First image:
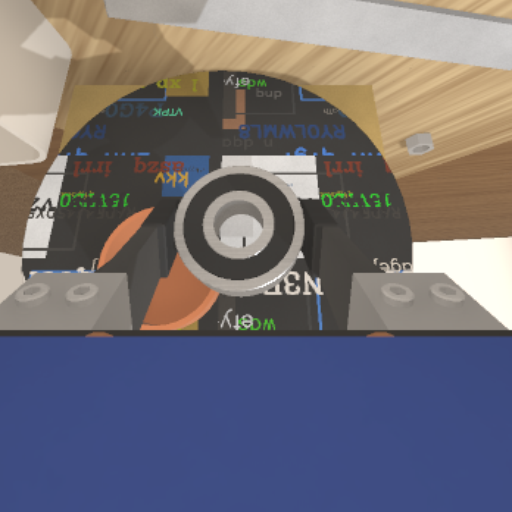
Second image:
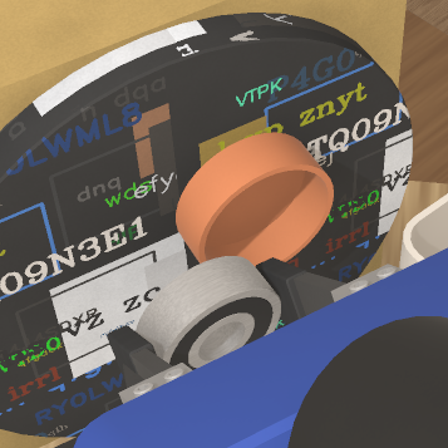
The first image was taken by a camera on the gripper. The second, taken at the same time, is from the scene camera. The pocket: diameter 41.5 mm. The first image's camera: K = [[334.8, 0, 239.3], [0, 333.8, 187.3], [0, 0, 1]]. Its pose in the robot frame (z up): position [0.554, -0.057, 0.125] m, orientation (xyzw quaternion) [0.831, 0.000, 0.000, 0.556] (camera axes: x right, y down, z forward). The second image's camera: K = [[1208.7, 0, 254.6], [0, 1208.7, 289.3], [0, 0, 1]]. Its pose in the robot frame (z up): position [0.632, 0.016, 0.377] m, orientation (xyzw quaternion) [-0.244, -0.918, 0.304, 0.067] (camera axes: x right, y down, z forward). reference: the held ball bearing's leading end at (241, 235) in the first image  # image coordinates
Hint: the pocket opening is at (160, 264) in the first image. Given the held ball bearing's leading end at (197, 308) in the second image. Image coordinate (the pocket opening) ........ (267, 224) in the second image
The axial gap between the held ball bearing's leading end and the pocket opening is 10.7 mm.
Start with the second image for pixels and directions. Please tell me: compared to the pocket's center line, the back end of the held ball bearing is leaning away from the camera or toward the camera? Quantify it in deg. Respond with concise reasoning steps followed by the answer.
Leading end at (197, 308)
10 mm back along its center line: (215, 332)
If it were straight, that would be at (213, 333)
The difference has a component of 1.0 px away from the camera
At about 1.84 px/mm, that's 1.0 / 1.84 = 0.5 mm
Its back end leans asin(0.5 / 10) = 3° that way, so its leading end points toward the camera
Final answer: 3 degrees away
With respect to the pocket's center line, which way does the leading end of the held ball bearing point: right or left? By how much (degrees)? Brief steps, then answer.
Leading end at (197, 308)
10 mm back along its center line: (215, 332)
If it were straight, that would be at (213, 333)
The difference has a component of 1.8 px right
At about 3.55 px/mm, that's 1.8 / 3.55 = 0.5 mm
Its back end leans asin(0.5 / 10) = 3° that way, so its leading end points left
Final answer: 3 degrees left
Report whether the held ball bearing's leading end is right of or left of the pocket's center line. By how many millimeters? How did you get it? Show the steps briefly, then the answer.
Leading end at (197, 308), pocket at (267, 224)
Gap along the axis ≈ 10.7 mm
Pushed straight in, it lands at (180, 282)
Its miss has a component of 104.7 px left
Scale that way ≈ 3.44 px/mm
Offset = 104.7 / 3.44 = 30.4 mm
Final answer: 30.4 mm left
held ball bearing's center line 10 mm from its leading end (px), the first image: (239, 226)
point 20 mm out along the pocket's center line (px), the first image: (146, 253)
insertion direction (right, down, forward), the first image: [0.00, 0.38, 0.92]
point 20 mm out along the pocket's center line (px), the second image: (302, 271)
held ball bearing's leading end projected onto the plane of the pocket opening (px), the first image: (240, 242)
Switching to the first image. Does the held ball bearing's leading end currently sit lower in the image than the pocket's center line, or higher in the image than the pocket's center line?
higher
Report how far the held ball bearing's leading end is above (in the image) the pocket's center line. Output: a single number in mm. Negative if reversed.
8.2
